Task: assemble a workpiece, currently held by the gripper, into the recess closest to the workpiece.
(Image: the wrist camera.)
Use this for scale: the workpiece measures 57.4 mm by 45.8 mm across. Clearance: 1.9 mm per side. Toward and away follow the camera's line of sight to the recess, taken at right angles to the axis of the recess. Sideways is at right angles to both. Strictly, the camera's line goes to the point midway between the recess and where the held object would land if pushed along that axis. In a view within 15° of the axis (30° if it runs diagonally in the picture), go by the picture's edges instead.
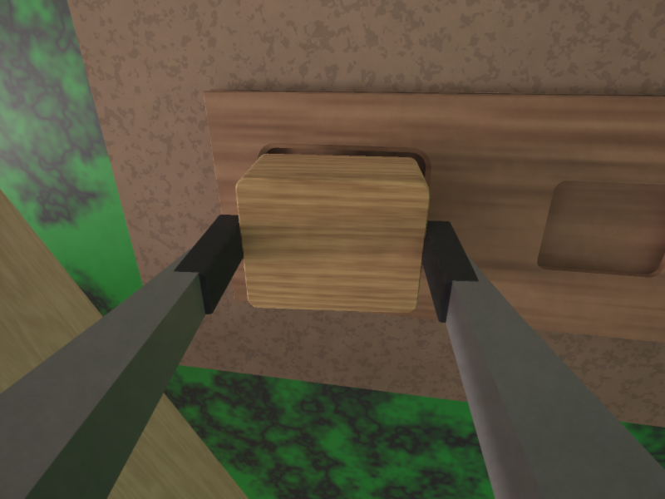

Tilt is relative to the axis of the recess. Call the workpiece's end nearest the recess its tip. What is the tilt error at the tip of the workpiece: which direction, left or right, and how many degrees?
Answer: Left, 7°

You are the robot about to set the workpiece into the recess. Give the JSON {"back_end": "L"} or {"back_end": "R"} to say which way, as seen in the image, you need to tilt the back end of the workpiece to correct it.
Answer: {"back_end": "L"}

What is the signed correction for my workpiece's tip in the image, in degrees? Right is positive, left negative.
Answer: 7°

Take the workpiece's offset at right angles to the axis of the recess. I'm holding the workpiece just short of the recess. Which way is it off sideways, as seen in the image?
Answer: Left.

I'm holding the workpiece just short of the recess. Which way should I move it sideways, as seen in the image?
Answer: Right.

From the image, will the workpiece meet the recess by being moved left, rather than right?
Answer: No

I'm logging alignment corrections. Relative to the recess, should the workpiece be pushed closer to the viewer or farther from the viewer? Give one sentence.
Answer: It should be pushed farther from the viewer.

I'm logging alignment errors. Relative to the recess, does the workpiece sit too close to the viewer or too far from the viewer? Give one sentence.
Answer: It sits too close to the viewer.
